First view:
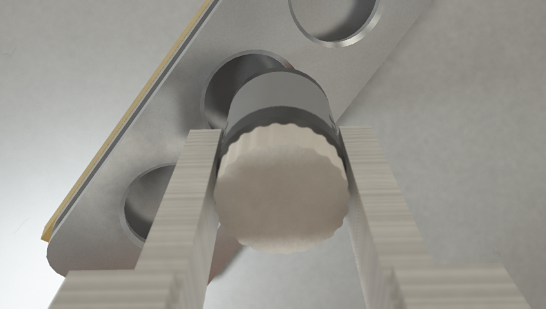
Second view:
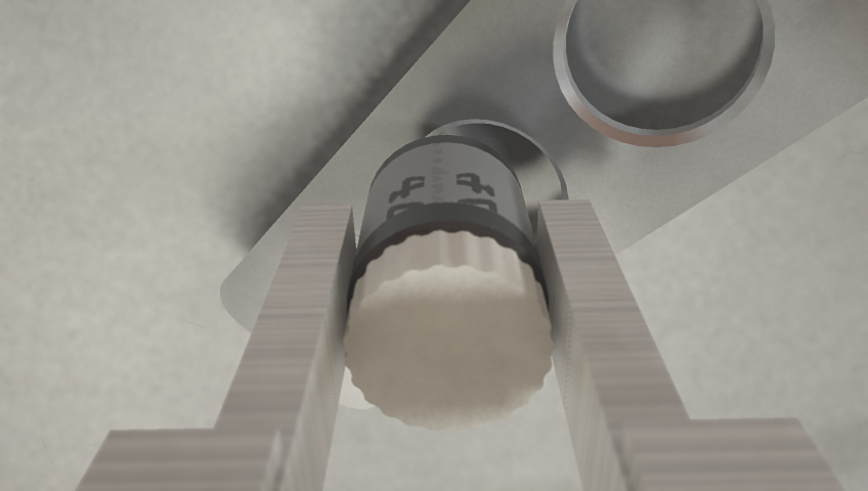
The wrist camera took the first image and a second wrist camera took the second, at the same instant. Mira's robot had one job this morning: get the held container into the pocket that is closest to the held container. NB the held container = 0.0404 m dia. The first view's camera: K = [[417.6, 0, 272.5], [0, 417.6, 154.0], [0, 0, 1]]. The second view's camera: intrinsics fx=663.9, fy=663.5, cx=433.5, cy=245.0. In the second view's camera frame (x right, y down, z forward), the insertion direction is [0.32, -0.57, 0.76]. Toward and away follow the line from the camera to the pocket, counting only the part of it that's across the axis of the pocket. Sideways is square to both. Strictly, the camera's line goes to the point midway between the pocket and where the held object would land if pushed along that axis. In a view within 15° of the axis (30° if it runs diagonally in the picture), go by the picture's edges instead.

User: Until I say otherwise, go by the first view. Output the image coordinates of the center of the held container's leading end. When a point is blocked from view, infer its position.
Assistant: (279, 113)
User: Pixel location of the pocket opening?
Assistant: (254, 104)
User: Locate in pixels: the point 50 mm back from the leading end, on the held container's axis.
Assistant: (281, 181)
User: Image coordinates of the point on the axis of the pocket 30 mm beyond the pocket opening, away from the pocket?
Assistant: (277, 126)
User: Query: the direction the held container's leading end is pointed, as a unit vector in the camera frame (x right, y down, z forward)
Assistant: [0.00, -0.50, 0.87]
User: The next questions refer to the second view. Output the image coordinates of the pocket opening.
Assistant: (484, 196)
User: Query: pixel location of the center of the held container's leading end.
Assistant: (445, 205)
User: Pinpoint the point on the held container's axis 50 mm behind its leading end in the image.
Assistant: (447, 317)
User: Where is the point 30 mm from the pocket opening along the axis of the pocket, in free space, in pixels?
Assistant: (451, 261)
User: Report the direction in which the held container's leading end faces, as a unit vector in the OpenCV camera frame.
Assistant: [0.00, -0.50, 0.87]
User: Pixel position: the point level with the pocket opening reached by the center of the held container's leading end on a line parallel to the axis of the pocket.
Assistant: (456, 186)
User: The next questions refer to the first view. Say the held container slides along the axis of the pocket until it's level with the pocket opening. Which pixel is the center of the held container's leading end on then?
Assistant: (272, 107)
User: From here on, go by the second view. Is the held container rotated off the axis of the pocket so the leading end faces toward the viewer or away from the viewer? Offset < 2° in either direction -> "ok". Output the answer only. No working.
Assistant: Away
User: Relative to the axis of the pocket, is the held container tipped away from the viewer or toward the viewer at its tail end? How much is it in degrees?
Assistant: Toward, 14°
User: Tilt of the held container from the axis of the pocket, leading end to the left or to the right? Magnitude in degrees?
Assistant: Left, 14°
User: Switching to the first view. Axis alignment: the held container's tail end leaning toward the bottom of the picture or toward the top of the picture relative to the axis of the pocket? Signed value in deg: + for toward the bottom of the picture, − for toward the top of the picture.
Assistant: 7
